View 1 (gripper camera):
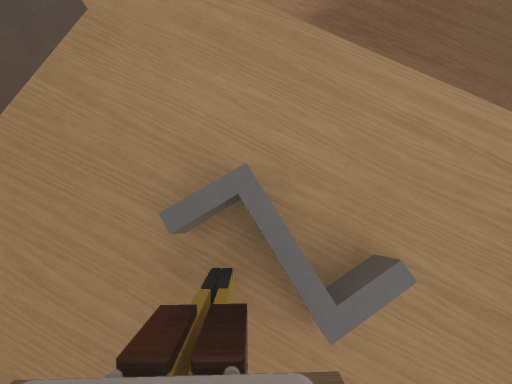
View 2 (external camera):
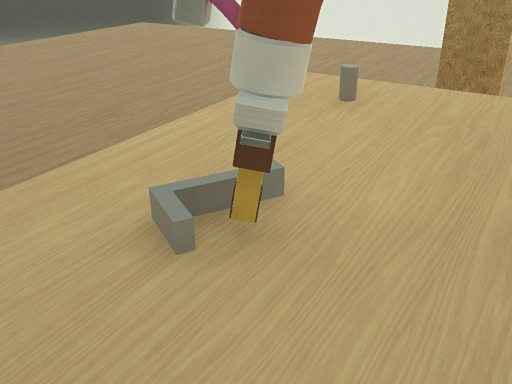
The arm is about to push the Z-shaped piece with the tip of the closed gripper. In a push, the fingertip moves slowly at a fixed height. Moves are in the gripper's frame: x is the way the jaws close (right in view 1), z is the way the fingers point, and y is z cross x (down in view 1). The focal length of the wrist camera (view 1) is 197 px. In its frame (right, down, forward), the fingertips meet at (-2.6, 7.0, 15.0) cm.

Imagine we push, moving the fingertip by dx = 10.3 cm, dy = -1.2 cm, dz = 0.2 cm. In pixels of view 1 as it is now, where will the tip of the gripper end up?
(354, 264)

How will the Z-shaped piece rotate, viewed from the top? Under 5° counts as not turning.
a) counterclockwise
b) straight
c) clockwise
a

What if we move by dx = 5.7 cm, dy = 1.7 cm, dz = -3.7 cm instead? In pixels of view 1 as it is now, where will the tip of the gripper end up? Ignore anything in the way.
(311, 340)

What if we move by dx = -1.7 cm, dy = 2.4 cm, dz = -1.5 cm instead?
(193, 330)
